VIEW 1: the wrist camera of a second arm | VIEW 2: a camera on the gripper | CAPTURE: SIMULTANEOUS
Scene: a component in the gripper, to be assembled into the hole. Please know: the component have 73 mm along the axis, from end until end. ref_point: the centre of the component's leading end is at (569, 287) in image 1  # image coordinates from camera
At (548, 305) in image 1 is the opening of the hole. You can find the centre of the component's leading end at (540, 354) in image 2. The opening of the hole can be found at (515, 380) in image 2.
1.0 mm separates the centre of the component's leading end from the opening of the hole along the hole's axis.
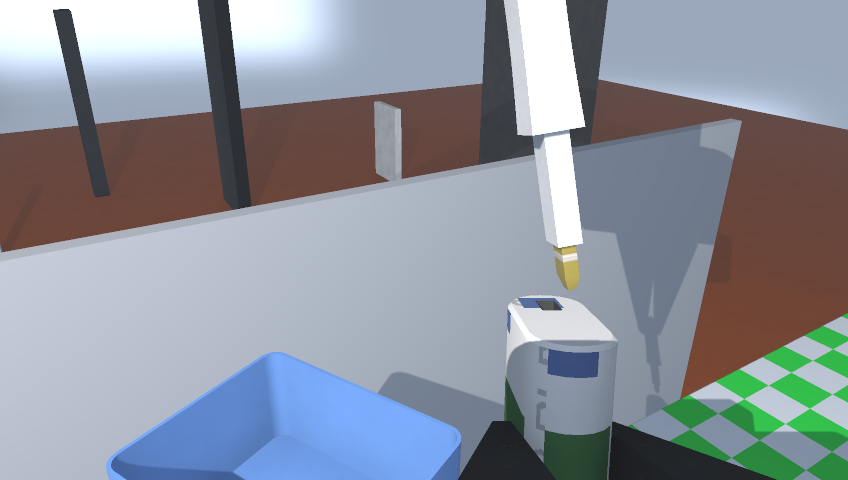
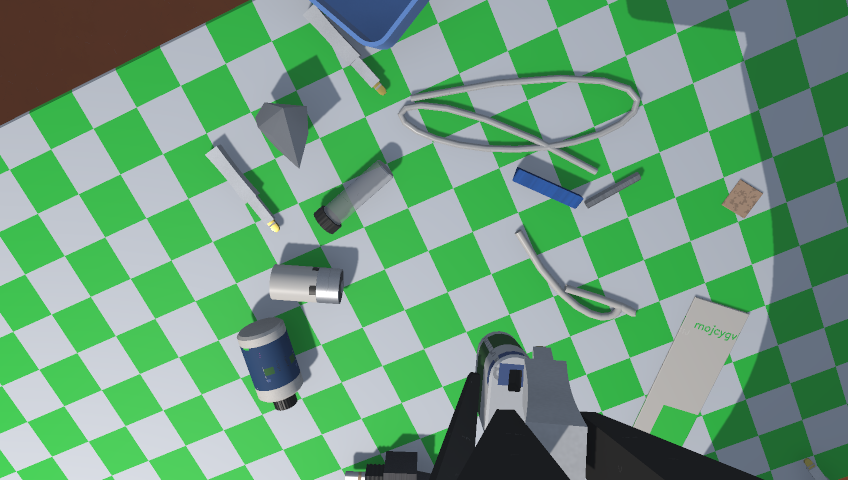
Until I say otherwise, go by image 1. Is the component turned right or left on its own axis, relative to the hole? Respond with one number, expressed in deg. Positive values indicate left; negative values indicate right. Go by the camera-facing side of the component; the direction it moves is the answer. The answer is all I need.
-3

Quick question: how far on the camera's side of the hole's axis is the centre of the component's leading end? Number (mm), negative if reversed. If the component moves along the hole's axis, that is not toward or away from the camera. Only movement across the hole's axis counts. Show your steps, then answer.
Image 1: tip at (569, 287), hole at (548, 305)
Image 2: tip at (540, 354), hole at (515, 380)
Let g be the gap along the axis, d the offset away from image 1's camera, and s the offset to the right in image 1
s ≈ 3.6 mm
In image 1 it looks 3.6 mm out along the axis: 0.96 g + 0.28 d = 3.6
In image 2 it looks 9.6 mm across the axis (right is positive): 0.78 d + 0.63 s = 9.6
Solving: g = 1.0 mm, d = 9.4 mm
Answer: -9.4

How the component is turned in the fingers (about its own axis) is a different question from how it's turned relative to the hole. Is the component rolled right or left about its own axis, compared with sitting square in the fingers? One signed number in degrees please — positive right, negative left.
0

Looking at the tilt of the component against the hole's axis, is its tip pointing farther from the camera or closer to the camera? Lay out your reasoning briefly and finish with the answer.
If it were straight, the component would be seen about 75° from end-on
It's seen about 73° from end-on
Its tail end leans 75 - 73 = 2° closer to the camera, so its tip points farther from the camera
Answer: Farther

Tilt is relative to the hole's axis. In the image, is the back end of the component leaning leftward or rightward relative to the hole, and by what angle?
Leftward, 10°

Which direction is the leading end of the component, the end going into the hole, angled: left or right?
right

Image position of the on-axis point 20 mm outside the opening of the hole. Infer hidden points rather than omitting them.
(553, 191)

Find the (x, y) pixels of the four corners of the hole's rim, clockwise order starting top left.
(534, 300), (553, 300), (562, 310), (542, 310)

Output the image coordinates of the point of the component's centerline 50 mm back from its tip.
(535, 14)

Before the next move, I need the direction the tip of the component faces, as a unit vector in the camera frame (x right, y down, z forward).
[0.16, 0.97, 0.18]

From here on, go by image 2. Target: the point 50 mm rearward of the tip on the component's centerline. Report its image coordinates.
(548, 411)

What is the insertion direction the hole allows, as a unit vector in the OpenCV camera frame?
[-0.02, -0.04, 1.00]

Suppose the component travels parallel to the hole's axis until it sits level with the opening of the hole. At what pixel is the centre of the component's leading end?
(539, 353)

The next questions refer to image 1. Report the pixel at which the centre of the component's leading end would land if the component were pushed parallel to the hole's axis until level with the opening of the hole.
(569, 292)

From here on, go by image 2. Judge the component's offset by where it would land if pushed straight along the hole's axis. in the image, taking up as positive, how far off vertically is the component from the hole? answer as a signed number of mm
+7.6 mm

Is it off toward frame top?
Yes
